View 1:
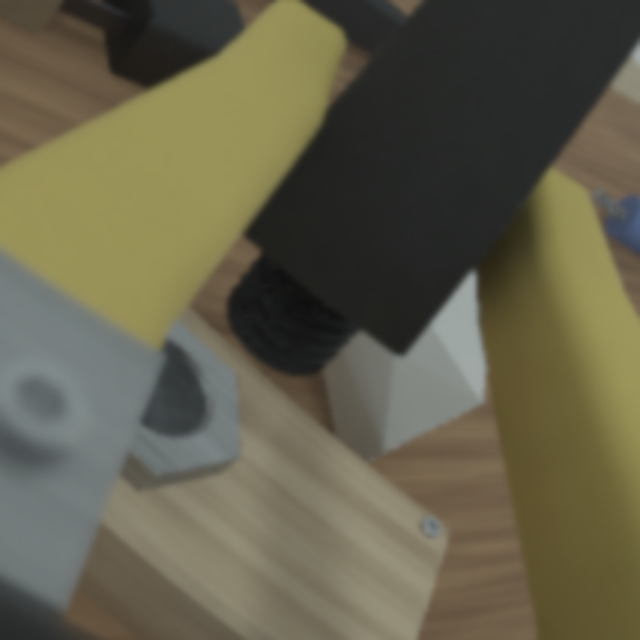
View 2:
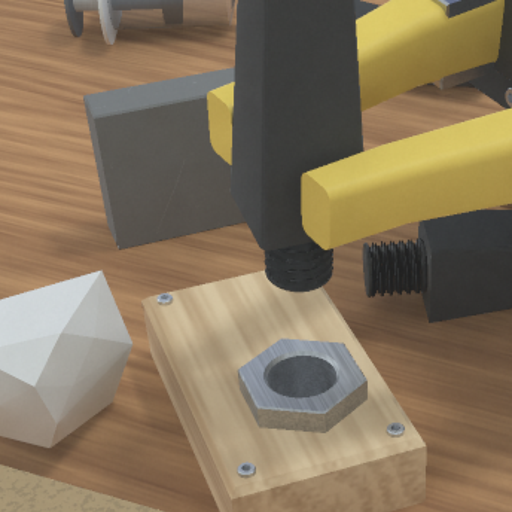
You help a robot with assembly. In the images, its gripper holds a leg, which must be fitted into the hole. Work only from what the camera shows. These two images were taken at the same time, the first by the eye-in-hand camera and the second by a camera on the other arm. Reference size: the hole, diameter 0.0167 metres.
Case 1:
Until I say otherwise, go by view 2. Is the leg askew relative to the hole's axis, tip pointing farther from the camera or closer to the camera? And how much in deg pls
farther, 5°

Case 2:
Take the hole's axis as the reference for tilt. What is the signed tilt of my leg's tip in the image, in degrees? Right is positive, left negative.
-3°

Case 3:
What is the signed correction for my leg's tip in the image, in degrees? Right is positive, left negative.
3°

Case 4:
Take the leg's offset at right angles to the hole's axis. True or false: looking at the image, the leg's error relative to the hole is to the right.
True

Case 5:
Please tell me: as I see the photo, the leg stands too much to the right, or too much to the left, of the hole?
Too much to the right

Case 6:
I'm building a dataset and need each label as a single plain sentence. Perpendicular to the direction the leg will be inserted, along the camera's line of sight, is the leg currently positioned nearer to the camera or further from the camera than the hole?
It is positioned further from the camera.

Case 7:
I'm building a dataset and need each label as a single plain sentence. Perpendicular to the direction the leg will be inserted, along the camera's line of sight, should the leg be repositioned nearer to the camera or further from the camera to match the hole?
It should be repositioned nearer to the camera.
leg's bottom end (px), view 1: (276, 330)
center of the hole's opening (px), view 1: (161, 383)
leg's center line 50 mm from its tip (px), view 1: (518, 37)
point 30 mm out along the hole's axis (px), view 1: (279, 268)
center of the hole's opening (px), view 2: (301, 373)
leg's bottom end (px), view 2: (299, 272)
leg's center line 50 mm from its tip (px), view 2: (296, 64)
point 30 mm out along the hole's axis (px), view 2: (294, 265)
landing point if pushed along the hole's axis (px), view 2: (304, 358)
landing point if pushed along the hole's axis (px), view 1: (180, 418)

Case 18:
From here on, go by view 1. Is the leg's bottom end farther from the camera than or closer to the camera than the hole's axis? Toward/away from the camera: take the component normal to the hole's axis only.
closer

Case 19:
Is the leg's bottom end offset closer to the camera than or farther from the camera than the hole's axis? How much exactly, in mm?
closer, 2.3 mm
